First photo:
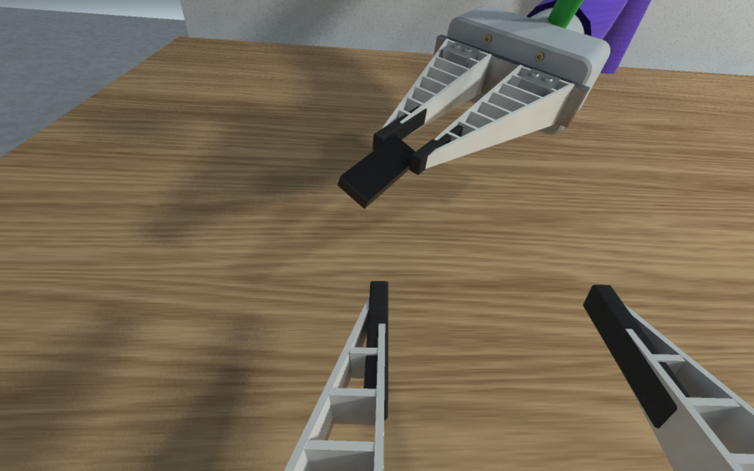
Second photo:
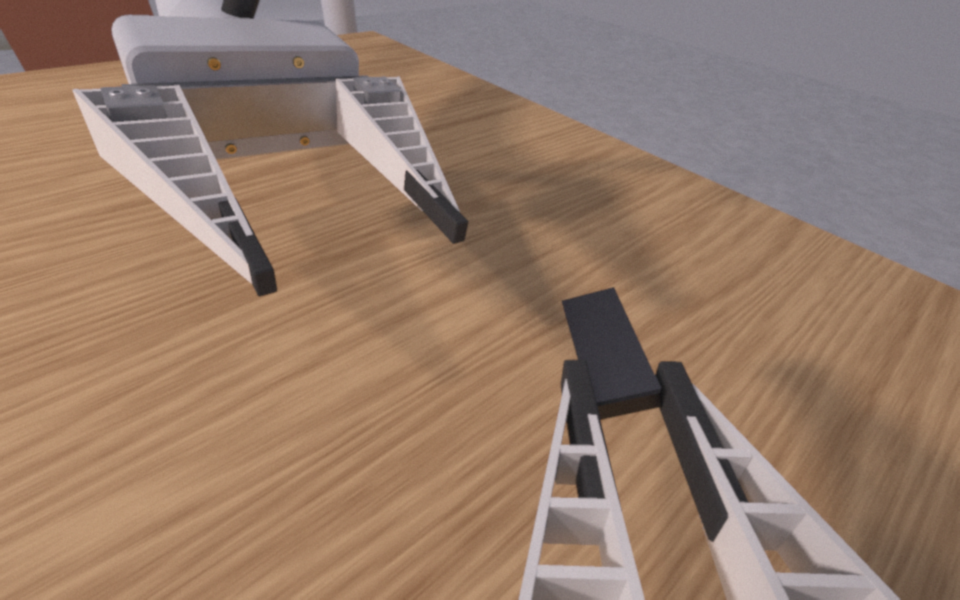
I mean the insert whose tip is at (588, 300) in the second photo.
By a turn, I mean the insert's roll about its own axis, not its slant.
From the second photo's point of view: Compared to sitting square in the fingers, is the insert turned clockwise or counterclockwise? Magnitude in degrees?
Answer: counterclockwise, 17°
